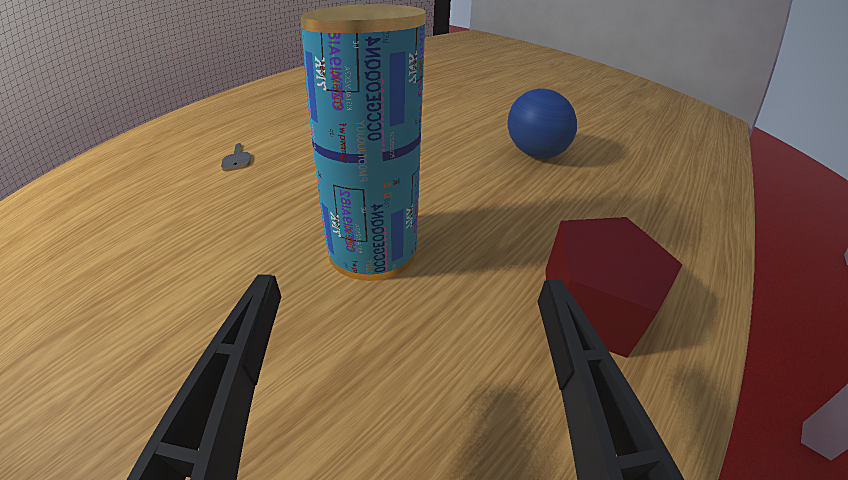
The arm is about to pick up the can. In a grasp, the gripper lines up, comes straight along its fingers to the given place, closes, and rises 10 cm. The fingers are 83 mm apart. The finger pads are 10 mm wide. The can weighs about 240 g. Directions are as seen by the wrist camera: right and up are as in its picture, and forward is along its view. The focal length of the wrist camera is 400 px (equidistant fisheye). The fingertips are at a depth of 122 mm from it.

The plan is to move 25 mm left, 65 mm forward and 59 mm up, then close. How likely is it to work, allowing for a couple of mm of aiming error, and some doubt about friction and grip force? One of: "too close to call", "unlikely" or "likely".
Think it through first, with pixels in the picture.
Open fingertips: [279, 150] and [449, 151]
Their height above the table: 69 mm
Way in: clear.
The fingers overlap it by 20 mm from their tips.
Width at the pads: 50 mm
Once gripped, the pads press on it about 15° from head-on.
Weight: about 240 g
Center of mass: [366, 146]
The pads can hold that.
Answer: likely

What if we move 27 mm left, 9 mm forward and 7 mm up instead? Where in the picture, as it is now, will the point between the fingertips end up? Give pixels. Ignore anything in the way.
[328, 266]

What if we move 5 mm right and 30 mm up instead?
[425, 190]

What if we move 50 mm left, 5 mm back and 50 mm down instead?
[261, 434]

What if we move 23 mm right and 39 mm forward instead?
[471, 277]

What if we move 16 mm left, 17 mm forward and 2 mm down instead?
[365, 289]

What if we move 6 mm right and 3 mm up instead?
[429, 279]

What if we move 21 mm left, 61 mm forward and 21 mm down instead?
[369, 317]

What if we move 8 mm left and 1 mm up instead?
[384, 286]
